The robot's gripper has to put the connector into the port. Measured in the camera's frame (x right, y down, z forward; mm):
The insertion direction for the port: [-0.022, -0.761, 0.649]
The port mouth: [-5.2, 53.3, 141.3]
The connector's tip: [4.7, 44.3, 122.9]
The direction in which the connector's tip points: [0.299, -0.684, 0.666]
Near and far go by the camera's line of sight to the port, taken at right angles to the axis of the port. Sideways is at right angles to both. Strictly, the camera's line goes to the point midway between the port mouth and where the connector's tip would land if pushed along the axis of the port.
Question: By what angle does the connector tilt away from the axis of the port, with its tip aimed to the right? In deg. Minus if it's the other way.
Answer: 19
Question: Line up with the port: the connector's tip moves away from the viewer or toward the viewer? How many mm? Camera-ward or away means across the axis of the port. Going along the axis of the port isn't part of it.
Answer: away, 19.8 mm
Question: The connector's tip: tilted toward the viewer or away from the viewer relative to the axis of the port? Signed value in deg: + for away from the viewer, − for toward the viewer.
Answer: 4
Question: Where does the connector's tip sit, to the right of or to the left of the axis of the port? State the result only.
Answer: right
